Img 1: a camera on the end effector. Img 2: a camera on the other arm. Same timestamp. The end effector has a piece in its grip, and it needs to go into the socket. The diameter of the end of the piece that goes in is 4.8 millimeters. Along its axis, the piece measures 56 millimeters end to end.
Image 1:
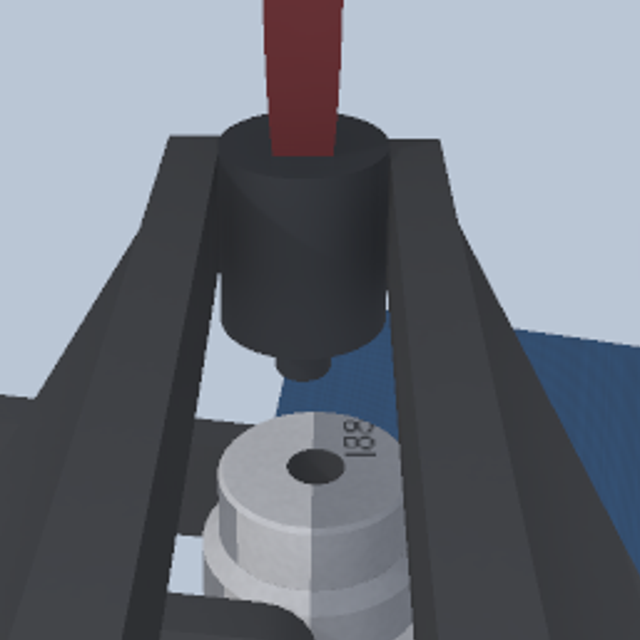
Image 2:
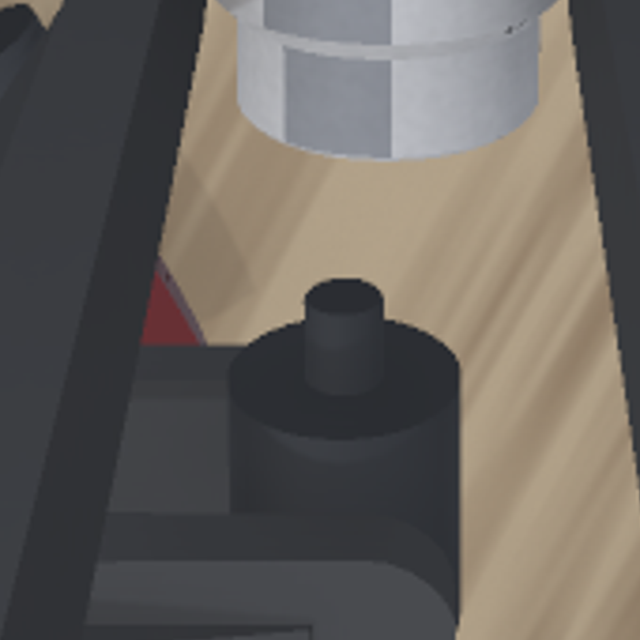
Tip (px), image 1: (303, 367)
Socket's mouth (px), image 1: (315, 466)
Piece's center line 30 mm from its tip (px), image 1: (303, 39)
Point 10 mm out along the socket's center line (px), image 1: (317, 370)
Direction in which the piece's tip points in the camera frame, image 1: [-0.01, 0.95, 0.30]
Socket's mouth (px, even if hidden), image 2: (388, 99)
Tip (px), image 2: (343, 296)
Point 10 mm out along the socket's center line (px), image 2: (388, 255)
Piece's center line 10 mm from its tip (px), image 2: (344, 448)
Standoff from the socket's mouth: 12 mm
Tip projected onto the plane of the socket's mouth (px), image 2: (342, 107)
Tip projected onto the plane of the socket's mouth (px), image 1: (302, 484)
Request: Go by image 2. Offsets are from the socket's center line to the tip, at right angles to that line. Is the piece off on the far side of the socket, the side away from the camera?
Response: No
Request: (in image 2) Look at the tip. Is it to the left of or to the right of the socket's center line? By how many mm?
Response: Left, 3 mm
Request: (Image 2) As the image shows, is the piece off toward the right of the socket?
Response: No
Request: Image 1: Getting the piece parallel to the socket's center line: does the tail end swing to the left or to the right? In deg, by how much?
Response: 0°
